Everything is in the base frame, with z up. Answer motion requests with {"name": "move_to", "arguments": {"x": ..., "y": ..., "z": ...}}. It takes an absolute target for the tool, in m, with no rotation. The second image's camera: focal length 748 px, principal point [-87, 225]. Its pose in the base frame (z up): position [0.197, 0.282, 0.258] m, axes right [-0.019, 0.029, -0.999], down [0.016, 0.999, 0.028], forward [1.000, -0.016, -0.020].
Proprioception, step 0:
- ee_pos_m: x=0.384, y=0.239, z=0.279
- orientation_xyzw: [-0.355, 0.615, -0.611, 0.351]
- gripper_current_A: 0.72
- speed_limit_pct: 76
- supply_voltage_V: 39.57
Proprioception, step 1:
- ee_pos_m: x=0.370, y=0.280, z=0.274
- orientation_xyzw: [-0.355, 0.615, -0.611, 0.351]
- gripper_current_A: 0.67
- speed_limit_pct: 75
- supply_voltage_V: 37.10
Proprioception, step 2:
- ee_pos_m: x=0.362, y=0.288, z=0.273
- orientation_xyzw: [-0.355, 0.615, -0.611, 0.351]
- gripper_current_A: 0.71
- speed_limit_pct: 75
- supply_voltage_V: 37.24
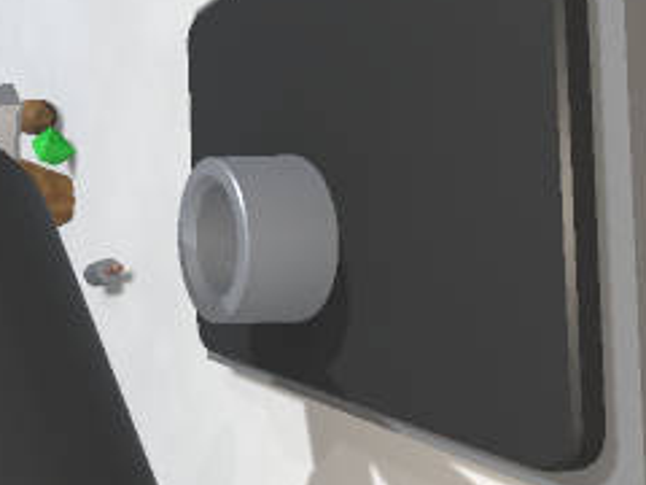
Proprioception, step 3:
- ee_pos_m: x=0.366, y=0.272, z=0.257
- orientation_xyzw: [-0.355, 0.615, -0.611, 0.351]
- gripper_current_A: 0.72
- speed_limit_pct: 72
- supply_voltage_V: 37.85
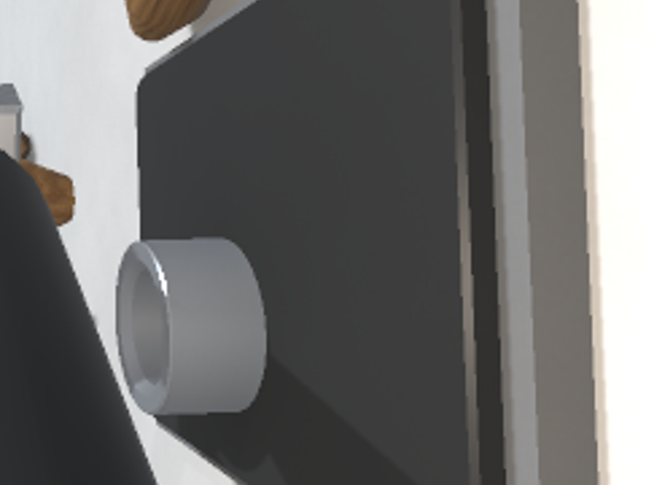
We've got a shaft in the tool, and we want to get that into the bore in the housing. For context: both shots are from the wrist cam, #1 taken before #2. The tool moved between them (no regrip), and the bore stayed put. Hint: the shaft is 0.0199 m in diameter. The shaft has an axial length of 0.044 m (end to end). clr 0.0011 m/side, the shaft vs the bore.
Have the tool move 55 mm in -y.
{"name": "move_to", "arguments": {"x": 0.366, "y": 0.217, "z": 0.257}}
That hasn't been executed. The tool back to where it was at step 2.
{"name": "move_to", "arguments": {"x": 0.362, "y": 0.288, "z": 0.273}}
